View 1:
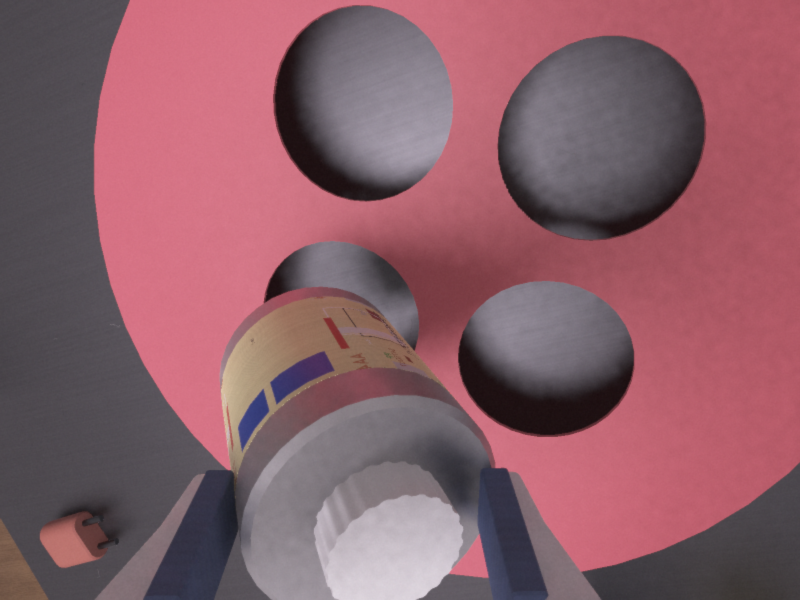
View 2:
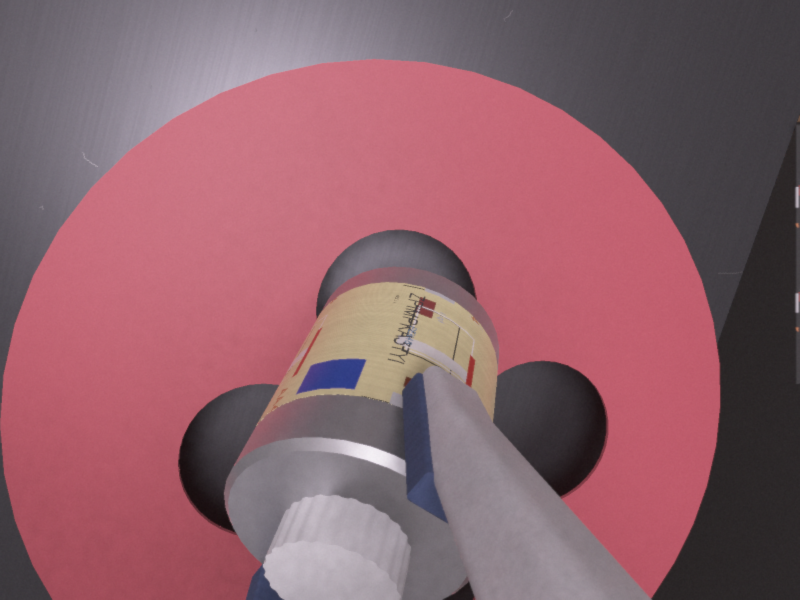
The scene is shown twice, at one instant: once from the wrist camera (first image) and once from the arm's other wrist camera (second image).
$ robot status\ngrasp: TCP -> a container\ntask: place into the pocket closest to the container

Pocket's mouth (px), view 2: [398, 311]
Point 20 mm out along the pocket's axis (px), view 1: [324, 338]
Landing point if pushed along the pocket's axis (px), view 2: [391, 319]
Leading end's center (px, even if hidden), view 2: [408, 342]
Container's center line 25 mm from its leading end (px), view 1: [328, 403]
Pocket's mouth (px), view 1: [339, 320]
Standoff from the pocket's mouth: 47.0 mm
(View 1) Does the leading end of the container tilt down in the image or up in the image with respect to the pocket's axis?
Up
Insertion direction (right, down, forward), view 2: [-0.14, -0.14, 0.98]
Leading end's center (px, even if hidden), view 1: [312, 369]
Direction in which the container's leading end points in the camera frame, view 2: [0.20, -0.54, 0.82]
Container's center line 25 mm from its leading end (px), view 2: [393, 389]
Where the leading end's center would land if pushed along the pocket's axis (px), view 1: [349, 322]
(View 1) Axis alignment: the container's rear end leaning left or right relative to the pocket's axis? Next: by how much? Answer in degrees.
32° right
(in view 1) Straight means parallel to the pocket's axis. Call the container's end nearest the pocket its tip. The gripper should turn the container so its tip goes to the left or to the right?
So the tip goes to the right.
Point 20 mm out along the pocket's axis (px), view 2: [405, 319]
